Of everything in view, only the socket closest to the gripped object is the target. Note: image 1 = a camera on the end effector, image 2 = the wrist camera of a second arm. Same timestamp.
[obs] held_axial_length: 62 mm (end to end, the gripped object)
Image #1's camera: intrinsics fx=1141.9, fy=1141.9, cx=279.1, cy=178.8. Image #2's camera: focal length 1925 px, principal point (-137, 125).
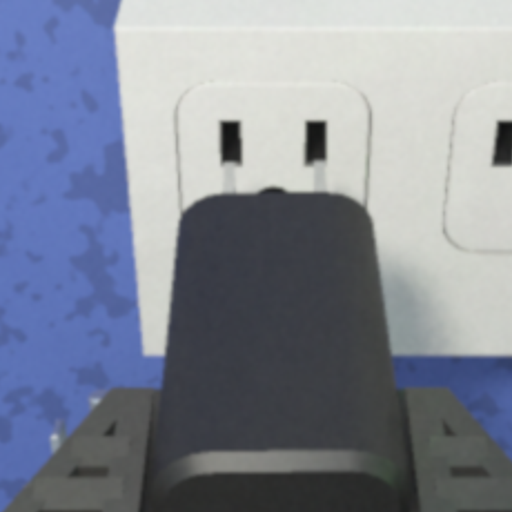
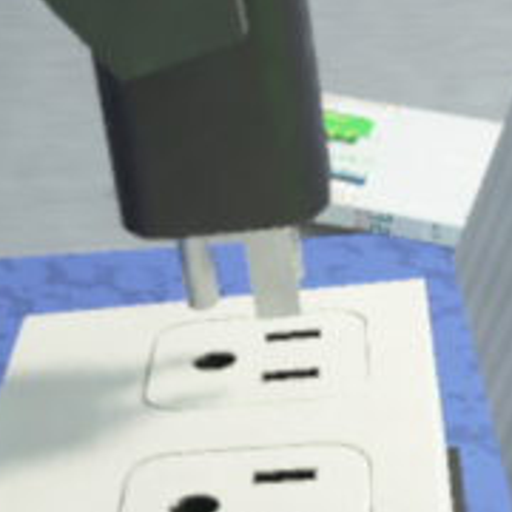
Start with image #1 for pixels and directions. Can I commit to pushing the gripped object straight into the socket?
Yes. It's lined up and straight, so slide it straight in.
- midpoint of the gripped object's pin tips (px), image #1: (274, 207)
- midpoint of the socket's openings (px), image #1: (273, 172)
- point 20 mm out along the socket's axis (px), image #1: (272, 252)
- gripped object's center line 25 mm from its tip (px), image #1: (276, 321)
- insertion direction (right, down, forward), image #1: [0.00, -0.56, 0.83]
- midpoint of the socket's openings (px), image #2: (255, 357)
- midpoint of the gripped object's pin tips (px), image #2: (244, 301)
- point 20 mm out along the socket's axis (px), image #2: (235, 230)
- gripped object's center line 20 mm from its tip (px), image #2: (223, 171)
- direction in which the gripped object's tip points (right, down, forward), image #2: [0.21, 0.93, 0.31]
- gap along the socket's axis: 9 mm
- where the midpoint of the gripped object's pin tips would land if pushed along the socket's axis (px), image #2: (253, 358)
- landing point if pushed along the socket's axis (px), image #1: (274, 173)
